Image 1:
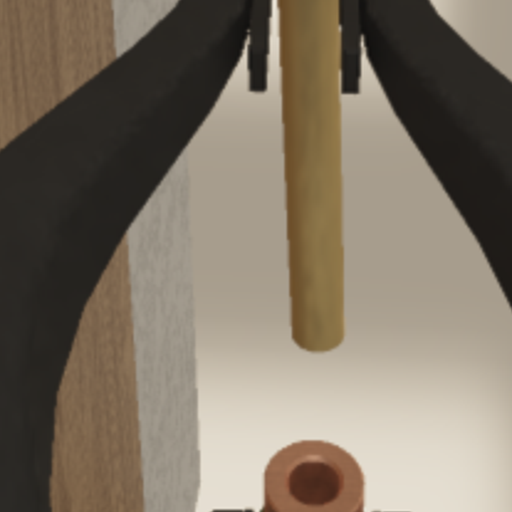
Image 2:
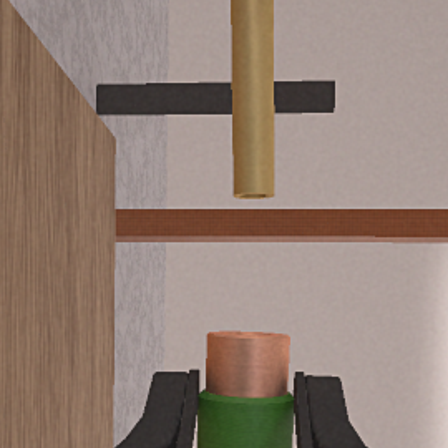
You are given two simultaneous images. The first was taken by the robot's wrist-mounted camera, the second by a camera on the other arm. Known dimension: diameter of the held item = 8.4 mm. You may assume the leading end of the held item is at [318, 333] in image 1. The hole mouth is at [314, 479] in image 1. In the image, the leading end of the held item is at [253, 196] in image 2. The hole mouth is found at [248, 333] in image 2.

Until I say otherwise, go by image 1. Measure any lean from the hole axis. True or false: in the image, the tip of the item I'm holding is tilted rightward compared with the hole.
True
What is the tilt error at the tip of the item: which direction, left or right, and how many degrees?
Right, 3°
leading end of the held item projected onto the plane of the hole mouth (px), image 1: [314, 457]
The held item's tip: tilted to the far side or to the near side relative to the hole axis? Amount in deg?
1° to the near side
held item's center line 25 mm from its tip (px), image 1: [314, 201]
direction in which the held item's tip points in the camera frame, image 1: [0.04, 0.91, 0.40]
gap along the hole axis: 27.4 mm
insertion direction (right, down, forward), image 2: [-0.03, 0.99, 0.17]
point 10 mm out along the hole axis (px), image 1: [315, 436]
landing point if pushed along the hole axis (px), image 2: [249, 332]
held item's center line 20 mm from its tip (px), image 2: [252, 91]
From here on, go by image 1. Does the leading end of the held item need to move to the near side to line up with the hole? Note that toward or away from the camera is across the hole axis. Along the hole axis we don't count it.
yes
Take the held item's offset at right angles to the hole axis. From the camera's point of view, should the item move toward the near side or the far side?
Toward the near side.
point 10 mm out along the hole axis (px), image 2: [250, 283]
